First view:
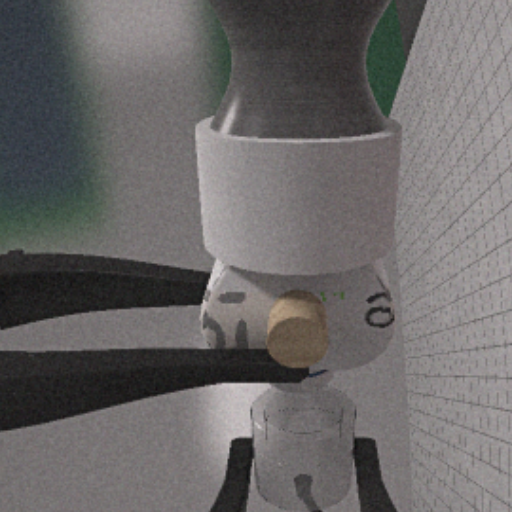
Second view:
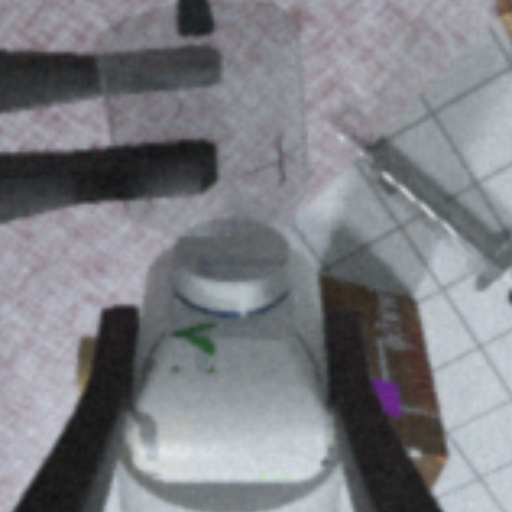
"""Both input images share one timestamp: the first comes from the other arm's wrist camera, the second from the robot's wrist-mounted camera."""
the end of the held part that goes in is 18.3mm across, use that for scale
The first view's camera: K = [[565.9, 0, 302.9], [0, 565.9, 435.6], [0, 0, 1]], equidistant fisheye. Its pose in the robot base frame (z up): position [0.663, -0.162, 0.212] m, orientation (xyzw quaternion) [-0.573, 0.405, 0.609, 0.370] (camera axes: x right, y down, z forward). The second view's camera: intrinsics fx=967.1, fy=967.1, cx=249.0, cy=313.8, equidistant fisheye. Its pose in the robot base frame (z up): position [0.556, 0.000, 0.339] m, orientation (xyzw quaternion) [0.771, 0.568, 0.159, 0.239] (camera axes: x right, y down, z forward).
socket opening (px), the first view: (303, 408)
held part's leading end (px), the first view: (298, 371)
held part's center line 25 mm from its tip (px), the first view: (298, 281)
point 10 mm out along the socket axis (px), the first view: (303, 374)
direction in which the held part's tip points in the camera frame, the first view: [0.00, 0.74, 0.67]
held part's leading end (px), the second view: (231, 248)
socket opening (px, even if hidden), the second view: (215, 187)
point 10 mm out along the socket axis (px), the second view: (222, 245)
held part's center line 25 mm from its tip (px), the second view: (230, 376)
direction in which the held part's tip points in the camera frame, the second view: [0.02, -0.80, -0.60]
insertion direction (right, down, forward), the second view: [-0.09, -0.80, -0.60]
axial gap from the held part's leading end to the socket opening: 10.0 mm
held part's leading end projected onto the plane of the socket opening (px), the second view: (225, 190)
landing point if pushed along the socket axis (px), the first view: (298, 405)

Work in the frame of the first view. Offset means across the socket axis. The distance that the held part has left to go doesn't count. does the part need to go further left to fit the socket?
no

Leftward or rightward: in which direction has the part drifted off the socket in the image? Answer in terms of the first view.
Leftward

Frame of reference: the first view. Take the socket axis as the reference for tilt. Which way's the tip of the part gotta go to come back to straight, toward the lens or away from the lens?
Toward

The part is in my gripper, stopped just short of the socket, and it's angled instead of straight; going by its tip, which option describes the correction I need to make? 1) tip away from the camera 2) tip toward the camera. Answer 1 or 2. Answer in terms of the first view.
2

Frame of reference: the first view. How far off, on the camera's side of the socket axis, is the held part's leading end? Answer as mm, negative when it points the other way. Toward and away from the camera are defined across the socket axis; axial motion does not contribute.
-1.4

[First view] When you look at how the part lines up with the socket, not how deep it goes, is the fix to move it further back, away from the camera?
No

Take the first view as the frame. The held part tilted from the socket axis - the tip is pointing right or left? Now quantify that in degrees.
0°

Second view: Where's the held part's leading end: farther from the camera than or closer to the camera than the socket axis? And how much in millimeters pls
1.3 mm closer
